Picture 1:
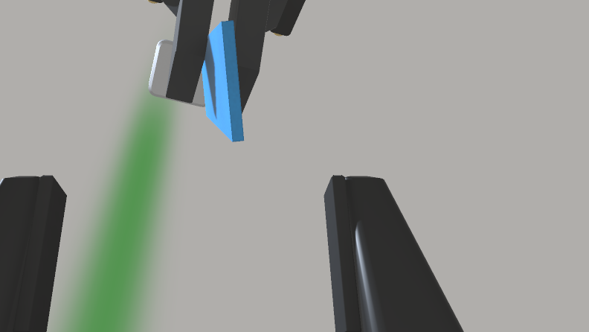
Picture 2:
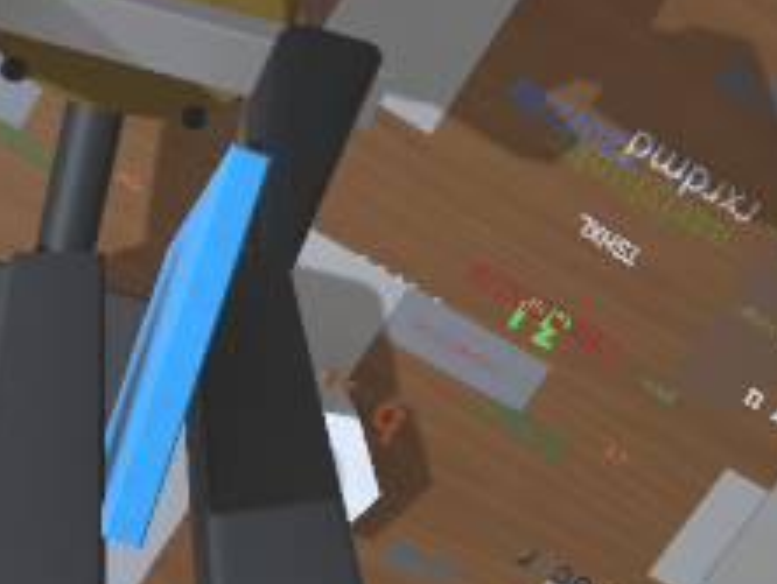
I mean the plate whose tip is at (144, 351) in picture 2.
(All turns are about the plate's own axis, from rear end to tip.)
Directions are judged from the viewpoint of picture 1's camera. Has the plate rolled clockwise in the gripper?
No
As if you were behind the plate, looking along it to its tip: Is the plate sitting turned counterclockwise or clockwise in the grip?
Clockwise
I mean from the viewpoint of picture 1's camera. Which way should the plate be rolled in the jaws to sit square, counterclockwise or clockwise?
Clockwise
